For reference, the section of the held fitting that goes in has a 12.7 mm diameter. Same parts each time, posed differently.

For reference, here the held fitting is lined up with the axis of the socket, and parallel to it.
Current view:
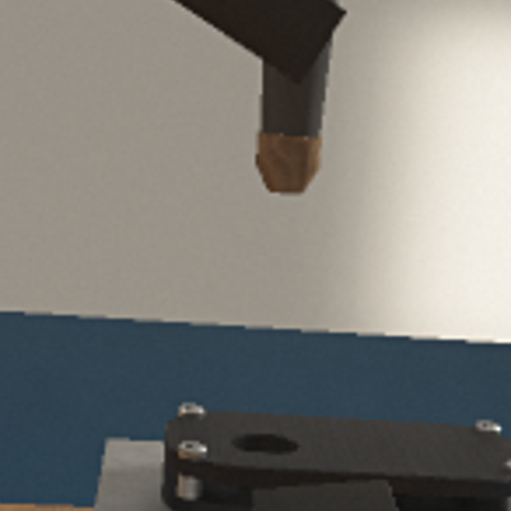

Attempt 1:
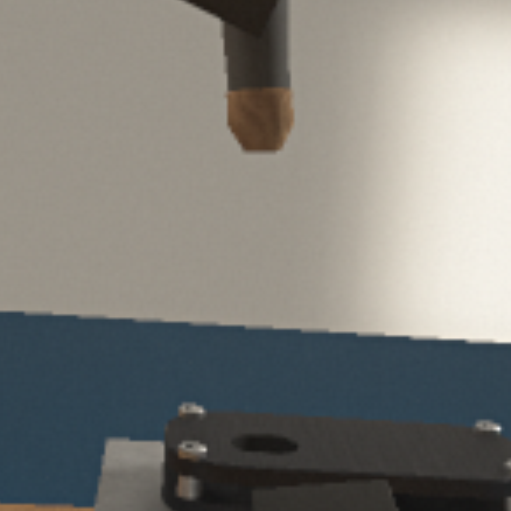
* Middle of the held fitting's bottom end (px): (262, 151)
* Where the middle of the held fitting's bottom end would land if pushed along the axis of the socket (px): (239, 449)
